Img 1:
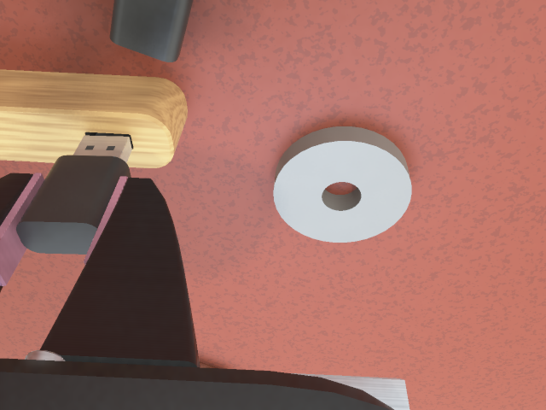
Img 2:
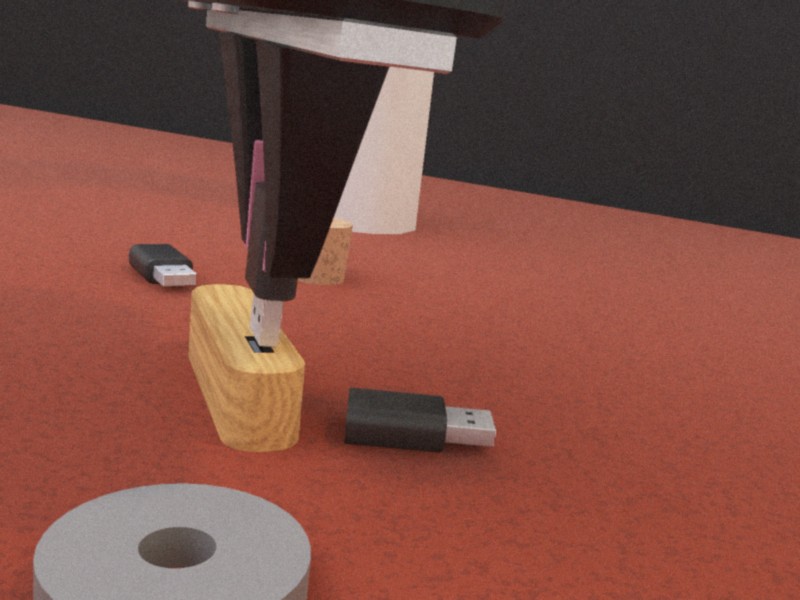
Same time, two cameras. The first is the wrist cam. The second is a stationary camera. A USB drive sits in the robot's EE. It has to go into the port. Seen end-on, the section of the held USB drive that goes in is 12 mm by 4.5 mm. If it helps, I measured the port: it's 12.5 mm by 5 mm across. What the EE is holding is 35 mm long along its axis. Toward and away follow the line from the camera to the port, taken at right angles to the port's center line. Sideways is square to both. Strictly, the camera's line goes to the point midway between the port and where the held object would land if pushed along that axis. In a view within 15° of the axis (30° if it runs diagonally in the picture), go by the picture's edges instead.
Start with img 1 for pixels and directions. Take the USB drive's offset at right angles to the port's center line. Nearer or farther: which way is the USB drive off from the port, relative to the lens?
Nearer
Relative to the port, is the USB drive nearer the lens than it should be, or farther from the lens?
Nearer
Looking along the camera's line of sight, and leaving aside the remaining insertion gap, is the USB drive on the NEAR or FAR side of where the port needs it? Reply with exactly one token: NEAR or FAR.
NEAR
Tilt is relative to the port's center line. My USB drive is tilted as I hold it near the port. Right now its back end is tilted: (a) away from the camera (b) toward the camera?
b
